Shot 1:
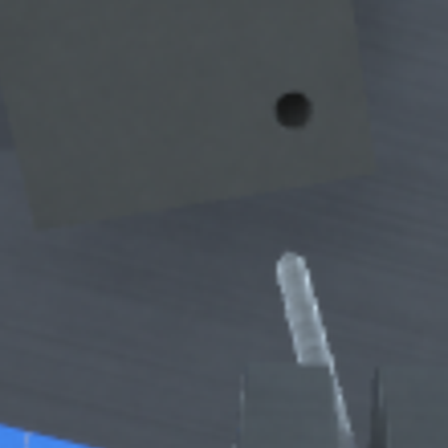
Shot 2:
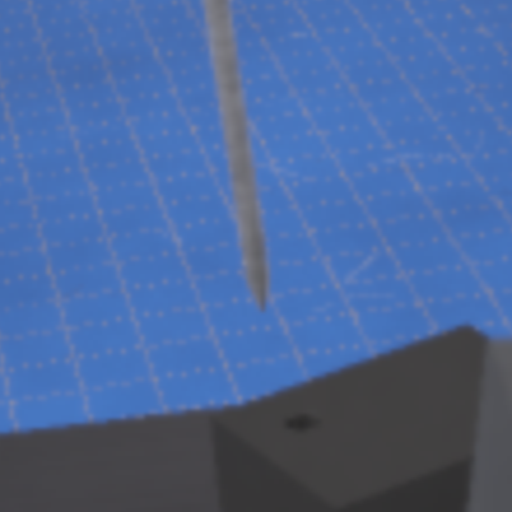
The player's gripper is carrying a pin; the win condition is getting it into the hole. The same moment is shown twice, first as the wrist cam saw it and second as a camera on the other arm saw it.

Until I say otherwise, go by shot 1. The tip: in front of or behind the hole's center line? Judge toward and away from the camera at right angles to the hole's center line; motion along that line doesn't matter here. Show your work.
Shot 1: tip at [287, 253], hole at [292, 111]
Shot 2: tip at [262, 311], hole at [302, 420]
Let g be the gap along the axis, d the offset away from shot 1's camera, and s the offset to the right in shot 1
s ≈ -1.7 mm
In shot 1 it looks 13.8 mm out along the axis: 0.31 g + 0.95 d + 0.01 s = 13.8
In shot 2 it looks 12.9 mm out along the axis: 0.88 g + 0.43 d - 0.2 s = 12.9
Solving: g = 8.5 mm, d = 11.8 mm
Answer: Behind
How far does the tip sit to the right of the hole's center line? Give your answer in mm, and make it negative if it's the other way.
-1.7
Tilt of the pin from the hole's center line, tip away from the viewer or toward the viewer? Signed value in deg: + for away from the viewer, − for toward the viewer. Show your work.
If it were straight, the pin would be seen about 22° from end-on
It's seen about 20° from end-on
Its tail end leans 22 - 20 = 2° toward the viewer, so its tip points away from the viewer
Answer: 2
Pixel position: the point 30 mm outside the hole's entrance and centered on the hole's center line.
[302, 218]
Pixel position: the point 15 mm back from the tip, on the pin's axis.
[301, 307]
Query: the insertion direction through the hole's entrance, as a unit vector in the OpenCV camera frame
[0.00, -0.50, 0.86]
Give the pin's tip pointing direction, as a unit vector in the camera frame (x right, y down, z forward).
[-0.06, -0.47, 0.88]
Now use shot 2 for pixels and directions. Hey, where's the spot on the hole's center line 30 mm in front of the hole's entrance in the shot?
[280, 175]
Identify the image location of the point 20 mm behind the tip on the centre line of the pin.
[239, 156]
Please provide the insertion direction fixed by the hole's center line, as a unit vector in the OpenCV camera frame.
[0.12, 0.85, 0.52]
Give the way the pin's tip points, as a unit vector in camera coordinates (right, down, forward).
[0.16, 0.81, 0.56]
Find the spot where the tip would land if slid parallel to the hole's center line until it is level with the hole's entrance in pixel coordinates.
[269, 376]
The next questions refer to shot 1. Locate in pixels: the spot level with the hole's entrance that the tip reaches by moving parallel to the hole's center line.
[285, 222]
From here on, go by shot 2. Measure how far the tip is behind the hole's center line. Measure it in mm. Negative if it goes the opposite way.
11.4
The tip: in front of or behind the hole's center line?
Behind
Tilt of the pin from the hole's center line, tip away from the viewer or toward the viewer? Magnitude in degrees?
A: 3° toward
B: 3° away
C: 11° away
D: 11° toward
B
